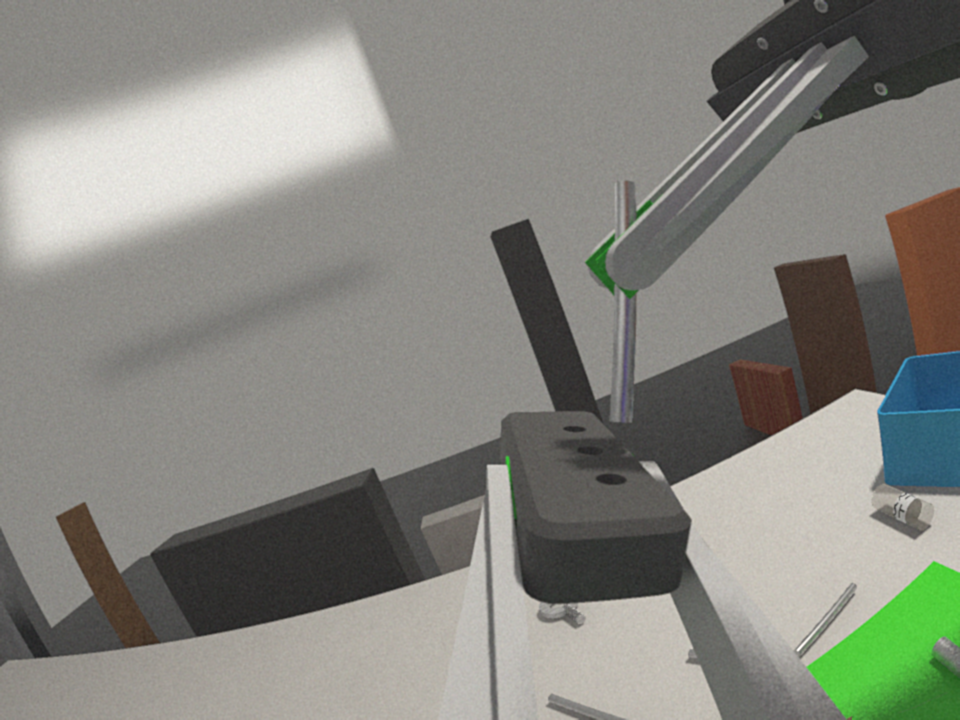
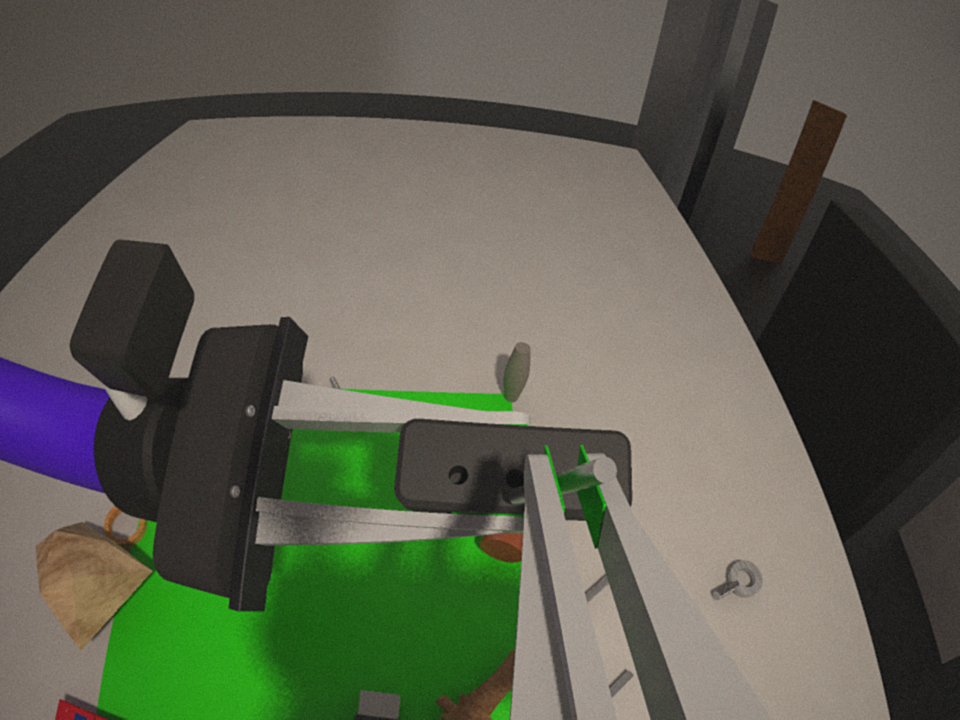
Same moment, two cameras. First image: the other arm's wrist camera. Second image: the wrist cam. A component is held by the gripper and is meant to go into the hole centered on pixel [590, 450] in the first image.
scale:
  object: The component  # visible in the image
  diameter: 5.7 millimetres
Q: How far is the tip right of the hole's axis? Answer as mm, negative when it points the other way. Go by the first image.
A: 7
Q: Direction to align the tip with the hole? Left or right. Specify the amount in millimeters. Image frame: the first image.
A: Left, 7 mm
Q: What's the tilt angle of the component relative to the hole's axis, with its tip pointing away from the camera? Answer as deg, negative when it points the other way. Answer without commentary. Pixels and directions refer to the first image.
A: -12
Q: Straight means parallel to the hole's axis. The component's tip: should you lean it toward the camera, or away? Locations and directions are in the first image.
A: away
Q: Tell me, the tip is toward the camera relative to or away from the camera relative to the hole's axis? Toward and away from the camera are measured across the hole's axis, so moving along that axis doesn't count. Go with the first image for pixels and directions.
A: Away
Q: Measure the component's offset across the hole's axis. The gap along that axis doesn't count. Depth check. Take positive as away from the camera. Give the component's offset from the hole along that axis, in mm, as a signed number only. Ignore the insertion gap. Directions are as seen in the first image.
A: +2
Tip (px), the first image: [620, 421]
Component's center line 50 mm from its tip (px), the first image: [625, 227]
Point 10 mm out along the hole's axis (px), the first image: [592, 411]
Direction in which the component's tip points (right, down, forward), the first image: [-0.06, 1.00, -0.06]
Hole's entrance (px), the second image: [515, 478]
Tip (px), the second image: [517, 496]
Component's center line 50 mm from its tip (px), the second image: [581, 477]
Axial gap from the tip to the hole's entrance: 7 mm
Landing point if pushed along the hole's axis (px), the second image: [514, 499]
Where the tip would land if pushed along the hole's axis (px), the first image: [618, 449]
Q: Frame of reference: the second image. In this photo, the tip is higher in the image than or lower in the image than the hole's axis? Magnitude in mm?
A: Lower, 7 mm
